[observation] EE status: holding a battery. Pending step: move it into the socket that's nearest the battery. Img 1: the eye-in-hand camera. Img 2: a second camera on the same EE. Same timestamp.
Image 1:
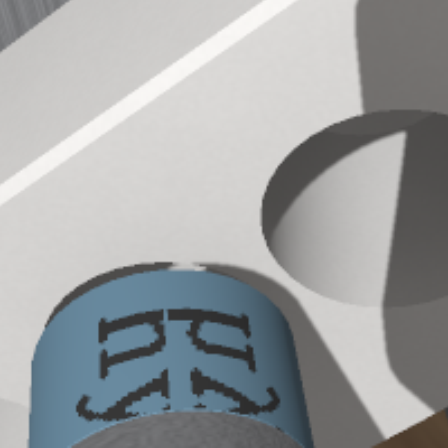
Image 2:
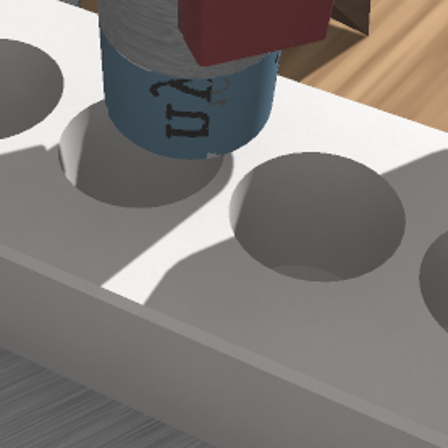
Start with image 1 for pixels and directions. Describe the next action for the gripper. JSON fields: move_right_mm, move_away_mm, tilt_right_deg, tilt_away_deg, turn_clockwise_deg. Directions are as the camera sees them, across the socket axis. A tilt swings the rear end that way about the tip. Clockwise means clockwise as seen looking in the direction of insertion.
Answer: {"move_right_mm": 0.1, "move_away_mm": 8.0, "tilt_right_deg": -6, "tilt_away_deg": 0, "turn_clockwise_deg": 0}
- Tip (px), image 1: (164, 360)
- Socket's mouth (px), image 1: (166, 351)
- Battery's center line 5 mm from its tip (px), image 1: (167, 403)
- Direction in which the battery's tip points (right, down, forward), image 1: [-0.12, -0.50, 0.86]
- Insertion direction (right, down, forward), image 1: [-0.02, -0.50, 0.87]
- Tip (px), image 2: (188, 96)
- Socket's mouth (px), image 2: (141, 147)
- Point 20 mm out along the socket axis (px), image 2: (134, 37)
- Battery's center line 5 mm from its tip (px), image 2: (189, 71)
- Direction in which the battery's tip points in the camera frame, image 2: [-0.05, 0.45, 0.89]
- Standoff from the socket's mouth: 8 mm
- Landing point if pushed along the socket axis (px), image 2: (188, 136)
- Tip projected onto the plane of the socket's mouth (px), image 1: (167, 299)
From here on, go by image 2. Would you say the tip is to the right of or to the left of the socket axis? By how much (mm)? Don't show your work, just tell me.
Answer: Right, 8 mm
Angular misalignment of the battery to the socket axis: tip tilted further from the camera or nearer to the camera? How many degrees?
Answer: Further, 6°
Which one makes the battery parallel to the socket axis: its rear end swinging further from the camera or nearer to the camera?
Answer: Further
